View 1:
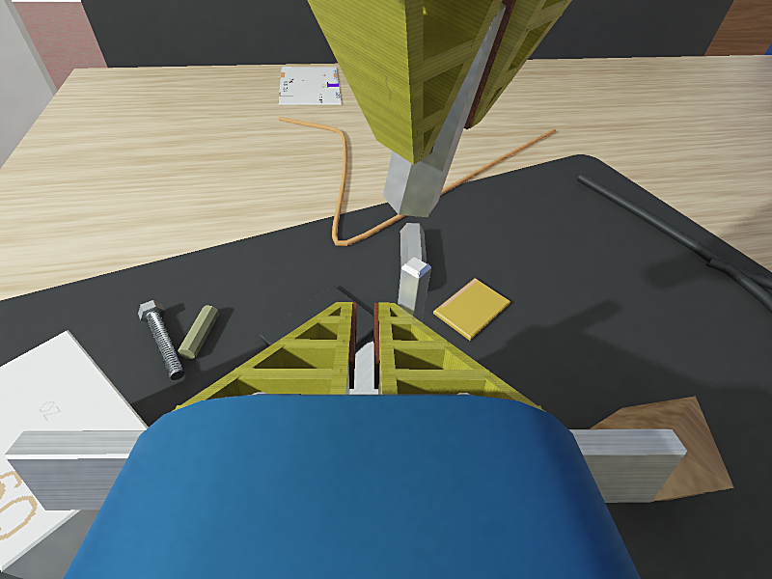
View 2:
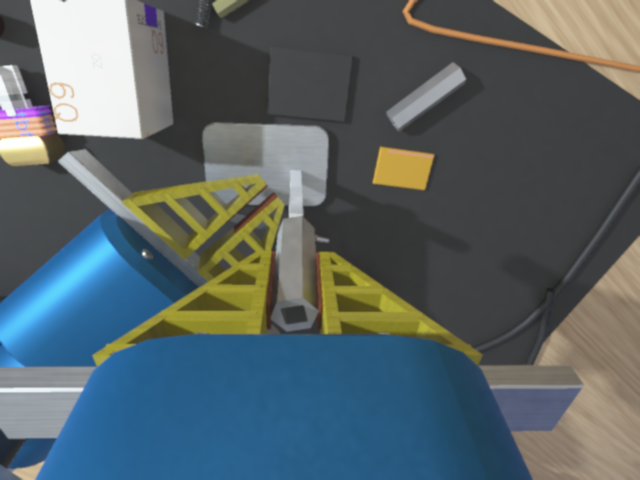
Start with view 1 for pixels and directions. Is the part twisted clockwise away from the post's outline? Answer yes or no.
No
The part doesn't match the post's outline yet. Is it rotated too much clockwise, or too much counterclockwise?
It's rotated too much counterclockwise.
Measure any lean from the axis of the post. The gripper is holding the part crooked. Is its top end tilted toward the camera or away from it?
toward
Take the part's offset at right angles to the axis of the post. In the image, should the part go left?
No
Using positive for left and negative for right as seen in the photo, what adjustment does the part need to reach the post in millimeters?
-3.7 mm
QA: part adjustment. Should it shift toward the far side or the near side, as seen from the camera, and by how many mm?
Near side, 2.1 mm
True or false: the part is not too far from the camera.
False
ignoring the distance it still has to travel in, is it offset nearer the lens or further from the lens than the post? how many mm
further from the lens, 2.1 mm
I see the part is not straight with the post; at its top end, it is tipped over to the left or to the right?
It is tipped to the right.
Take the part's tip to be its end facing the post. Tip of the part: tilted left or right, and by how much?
Left by 8°
